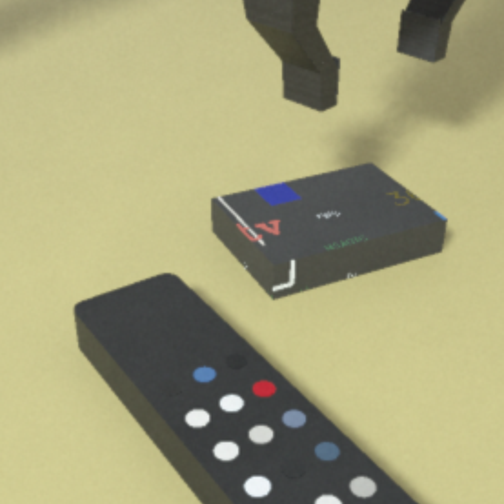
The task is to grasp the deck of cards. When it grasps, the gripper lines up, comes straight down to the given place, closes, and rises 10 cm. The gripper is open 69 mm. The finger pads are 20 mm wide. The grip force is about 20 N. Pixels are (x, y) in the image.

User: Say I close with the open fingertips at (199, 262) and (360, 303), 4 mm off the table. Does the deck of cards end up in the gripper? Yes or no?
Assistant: No
